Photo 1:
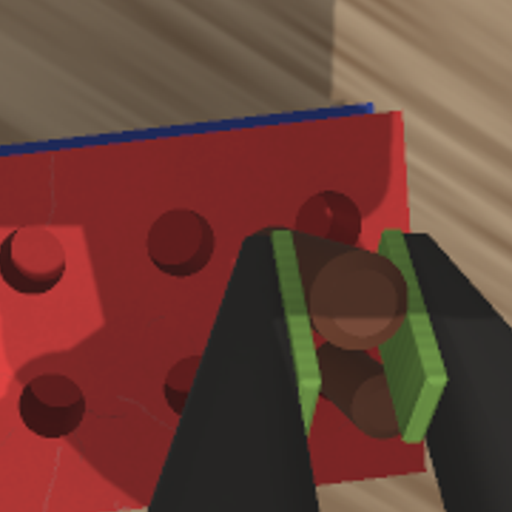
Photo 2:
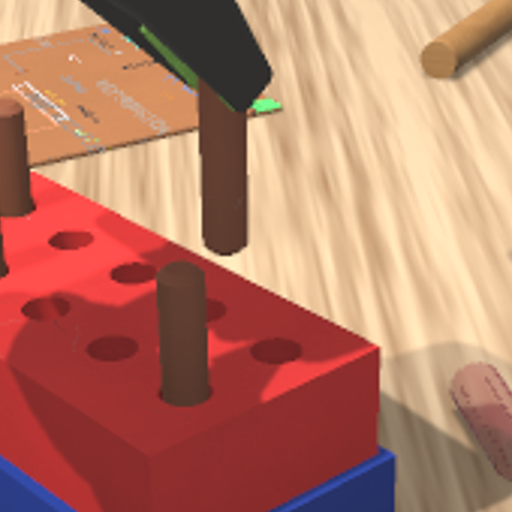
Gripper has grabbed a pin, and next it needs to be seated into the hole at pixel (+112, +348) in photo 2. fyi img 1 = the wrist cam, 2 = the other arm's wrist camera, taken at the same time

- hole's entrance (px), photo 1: [196, 388]
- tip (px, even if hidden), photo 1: [272, 258]
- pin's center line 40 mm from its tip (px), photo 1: [360, 301]
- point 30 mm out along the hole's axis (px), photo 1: [222, 448]
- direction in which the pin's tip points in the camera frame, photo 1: [-0.05, -0.18, 0.98]
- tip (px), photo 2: [225, 249]
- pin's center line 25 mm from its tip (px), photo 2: [222, 109]
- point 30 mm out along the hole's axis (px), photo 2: [100, 189]
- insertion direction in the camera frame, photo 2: [0.05, 0.83, 0.55]
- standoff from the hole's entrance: 16.3 mm
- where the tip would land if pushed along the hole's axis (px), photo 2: [228, 332]
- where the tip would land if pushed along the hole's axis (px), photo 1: [252, 248]

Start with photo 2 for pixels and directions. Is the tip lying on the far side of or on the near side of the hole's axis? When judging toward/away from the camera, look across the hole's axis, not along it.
far side

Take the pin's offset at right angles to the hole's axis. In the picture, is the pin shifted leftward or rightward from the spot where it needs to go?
It's shifted rightward.

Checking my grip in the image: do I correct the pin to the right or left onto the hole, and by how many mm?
Left, 20.5 mm

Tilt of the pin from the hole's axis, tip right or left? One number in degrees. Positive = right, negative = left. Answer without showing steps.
0

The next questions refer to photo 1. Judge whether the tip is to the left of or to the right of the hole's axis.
right

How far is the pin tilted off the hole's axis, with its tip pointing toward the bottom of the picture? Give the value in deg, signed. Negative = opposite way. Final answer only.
0
